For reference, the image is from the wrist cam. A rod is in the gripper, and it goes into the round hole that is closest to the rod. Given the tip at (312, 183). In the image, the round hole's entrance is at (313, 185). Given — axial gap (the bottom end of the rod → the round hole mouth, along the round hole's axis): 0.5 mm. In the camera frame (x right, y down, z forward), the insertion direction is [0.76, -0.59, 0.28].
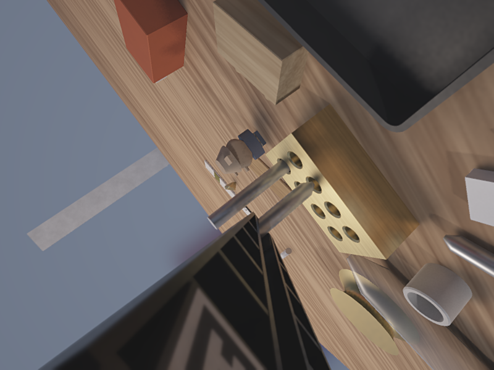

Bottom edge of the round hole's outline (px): (319, 192)
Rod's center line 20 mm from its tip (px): (284, 207)
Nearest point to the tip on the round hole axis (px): (313, 185)
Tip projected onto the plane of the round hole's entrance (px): (313, 183)
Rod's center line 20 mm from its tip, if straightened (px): (284, 207)
